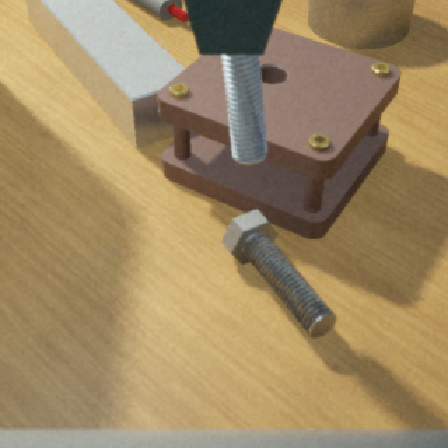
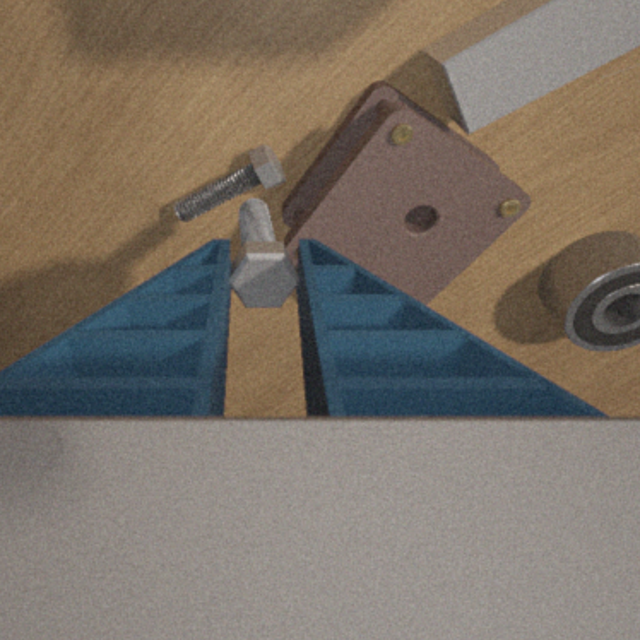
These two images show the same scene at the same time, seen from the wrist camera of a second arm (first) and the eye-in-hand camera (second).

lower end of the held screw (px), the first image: (250, 155)
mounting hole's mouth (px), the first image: (271, 73)
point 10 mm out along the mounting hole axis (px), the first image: (273, 42)
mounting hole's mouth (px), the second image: (420, 221)
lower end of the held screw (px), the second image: (253, 211)
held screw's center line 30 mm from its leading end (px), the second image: (262, 268)
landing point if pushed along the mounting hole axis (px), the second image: (253, 196)
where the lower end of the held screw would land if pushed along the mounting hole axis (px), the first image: (249, 185)
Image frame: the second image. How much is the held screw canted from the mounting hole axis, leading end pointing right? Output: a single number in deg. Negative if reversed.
-6
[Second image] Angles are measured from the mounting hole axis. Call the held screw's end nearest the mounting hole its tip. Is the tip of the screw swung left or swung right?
It's swung left.
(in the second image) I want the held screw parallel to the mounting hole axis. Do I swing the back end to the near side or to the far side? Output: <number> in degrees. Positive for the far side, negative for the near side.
4
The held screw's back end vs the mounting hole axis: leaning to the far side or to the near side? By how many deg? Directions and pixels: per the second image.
near side, 4°
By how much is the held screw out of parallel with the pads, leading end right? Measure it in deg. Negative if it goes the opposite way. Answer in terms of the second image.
-4
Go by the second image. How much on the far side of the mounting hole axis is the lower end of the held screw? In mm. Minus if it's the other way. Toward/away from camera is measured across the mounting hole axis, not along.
-22.9
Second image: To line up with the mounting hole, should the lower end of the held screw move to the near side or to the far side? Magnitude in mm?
far side, 22.9 mm
